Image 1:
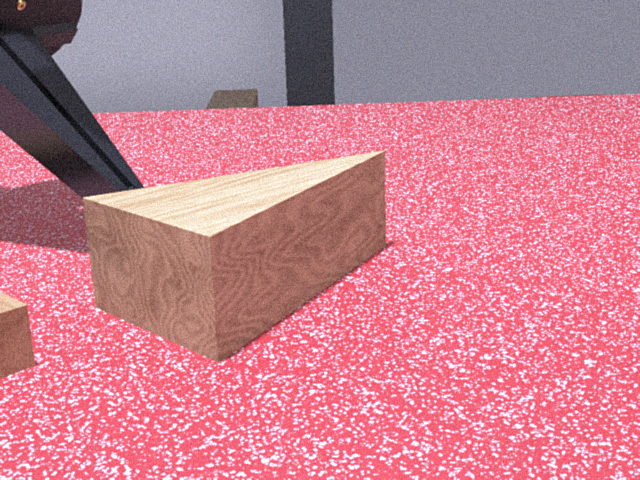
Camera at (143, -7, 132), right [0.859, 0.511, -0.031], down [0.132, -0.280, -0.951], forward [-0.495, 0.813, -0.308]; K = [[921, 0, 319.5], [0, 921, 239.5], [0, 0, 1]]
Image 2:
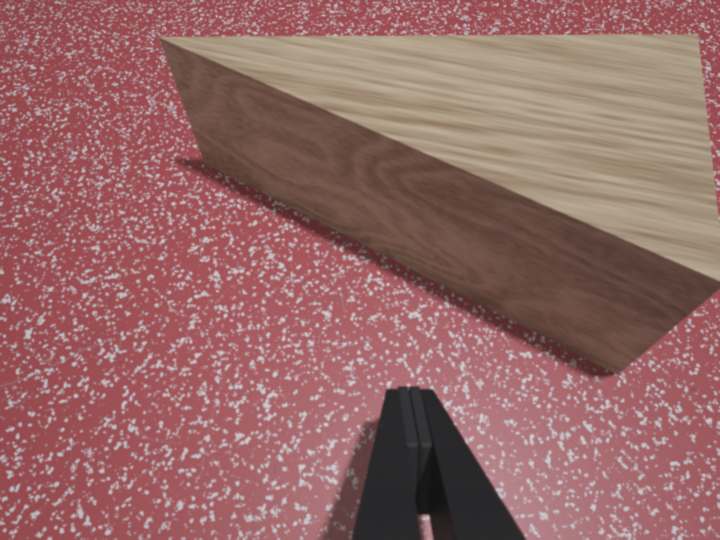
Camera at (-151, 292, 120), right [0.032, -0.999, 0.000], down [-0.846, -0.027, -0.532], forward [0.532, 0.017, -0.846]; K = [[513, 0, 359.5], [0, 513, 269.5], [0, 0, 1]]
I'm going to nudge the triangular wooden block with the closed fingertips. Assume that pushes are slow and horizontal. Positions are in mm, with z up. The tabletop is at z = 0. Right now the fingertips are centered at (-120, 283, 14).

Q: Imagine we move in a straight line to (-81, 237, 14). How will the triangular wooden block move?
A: It slides, and turns counterclockwise by about 20° (seen from above).

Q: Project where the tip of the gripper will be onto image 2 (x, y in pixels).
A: (591, 263)

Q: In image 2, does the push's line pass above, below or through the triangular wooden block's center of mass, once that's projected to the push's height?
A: Below it

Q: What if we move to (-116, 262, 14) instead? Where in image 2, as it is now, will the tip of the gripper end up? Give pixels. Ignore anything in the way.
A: (510, 400)
